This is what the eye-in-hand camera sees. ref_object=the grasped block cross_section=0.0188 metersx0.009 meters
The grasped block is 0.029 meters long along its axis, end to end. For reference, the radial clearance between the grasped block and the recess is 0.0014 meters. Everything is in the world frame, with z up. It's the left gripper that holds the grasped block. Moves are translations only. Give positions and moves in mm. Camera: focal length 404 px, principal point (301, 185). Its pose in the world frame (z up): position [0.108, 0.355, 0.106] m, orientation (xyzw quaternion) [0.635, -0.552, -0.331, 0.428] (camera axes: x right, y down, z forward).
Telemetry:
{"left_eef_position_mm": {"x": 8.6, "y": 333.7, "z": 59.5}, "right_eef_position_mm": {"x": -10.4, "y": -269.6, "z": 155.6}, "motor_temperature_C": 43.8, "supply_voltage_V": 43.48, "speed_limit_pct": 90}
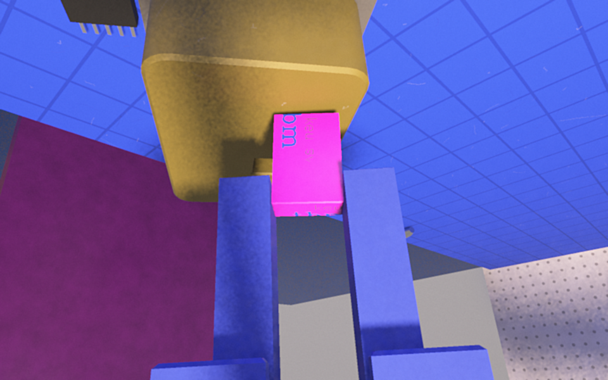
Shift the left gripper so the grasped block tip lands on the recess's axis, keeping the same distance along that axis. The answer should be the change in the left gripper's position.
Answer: {"x": -34.6, "y": 3.0, "z": 0.0}
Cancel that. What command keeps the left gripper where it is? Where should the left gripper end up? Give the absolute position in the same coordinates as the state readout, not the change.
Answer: {"x": 8.6, "y": 333.7, "z": 59.5}
